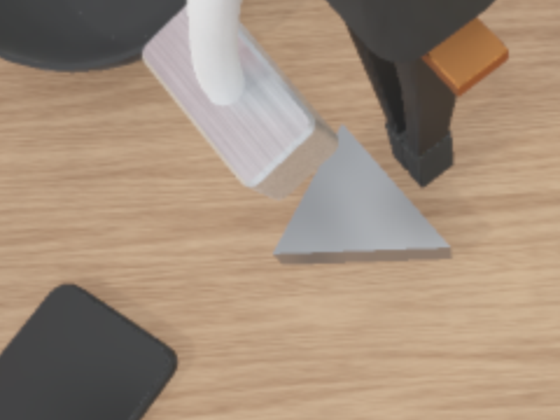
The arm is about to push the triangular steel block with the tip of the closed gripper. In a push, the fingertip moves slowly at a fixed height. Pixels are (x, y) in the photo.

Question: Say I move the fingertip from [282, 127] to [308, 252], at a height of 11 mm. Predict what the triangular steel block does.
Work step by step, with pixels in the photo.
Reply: In the photo, it goes mostly down.
The center of mass is at [358, 213].
The push's line passes left of the center of mass.
Pushing down, left of the center of mass, turns it counterclockwise.
Answer: It slides, and turns counterclockwise by about 25° (seen from above).
